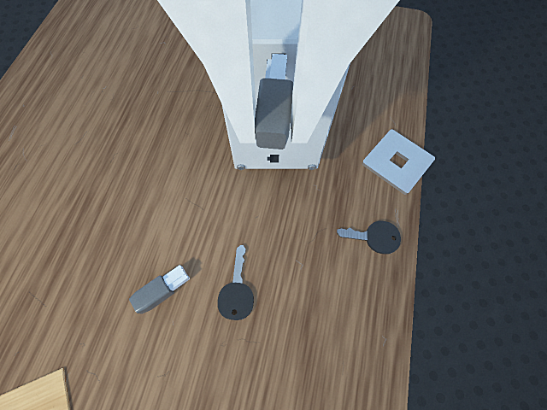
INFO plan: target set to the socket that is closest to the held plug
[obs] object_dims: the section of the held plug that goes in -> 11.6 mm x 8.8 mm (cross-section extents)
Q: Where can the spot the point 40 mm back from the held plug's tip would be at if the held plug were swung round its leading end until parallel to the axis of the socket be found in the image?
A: (280, 136)
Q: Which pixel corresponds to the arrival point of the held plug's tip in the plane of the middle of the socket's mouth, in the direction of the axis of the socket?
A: (279, 55)
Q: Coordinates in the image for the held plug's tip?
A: (279, 63)
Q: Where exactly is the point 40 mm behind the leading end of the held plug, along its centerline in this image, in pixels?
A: (271, 138)
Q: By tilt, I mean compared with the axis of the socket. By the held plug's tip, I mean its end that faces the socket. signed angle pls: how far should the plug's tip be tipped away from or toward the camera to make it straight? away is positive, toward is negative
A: +2°
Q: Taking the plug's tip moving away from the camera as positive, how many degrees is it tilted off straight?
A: -2°
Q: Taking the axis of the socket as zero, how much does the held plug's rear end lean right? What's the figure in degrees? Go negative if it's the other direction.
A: -6
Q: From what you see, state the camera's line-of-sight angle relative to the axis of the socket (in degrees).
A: 43°
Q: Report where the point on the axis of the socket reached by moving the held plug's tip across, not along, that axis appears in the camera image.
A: (278, 71)
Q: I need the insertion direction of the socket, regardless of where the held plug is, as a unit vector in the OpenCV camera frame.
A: [0.00, -0.93, 0.37]
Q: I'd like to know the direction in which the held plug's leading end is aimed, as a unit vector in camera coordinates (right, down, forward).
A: [0.10, -0.94, 0.34]
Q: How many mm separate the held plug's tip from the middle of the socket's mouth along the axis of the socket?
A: 4.9 mm
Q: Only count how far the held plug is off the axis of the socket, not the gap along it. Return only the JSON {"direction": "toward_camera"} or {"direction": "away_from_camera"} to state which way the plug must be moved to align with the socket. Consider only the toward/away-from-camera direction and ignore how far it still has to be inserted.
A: {"direction": "away_from_camera"}
